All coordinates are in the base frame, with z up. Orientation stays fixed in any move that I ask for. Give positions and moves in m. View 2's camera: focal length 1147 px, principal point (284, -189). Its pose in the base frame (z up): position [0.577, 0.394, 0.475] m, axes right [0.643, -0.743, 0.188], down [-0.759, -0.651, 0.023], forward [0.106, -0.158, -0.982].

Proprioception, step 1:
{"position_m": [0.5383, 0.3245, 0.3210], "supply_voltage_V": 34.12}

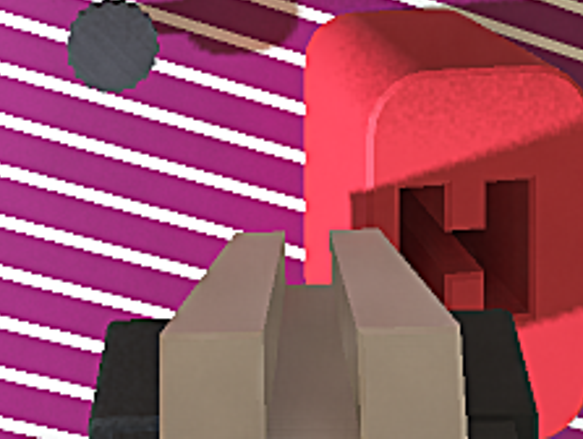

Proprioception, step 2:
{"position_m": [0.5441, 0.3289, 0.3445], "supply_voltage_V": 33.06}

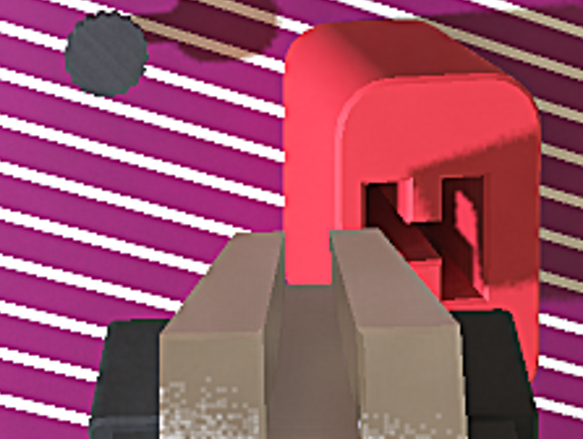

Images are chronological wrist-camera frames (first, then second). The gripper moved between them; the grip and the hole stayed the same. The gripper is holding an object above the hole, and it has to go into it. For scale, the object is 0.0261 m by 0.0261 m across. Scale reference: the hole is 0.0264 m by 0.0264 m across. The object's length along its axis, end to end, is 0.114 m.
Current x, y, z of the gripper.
[0.5441, 0.3289, 0.3445]

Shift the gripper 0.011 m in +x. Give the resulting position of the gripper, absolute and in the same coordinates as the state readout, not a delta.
[0.5551, 0.3289, 0.3445]
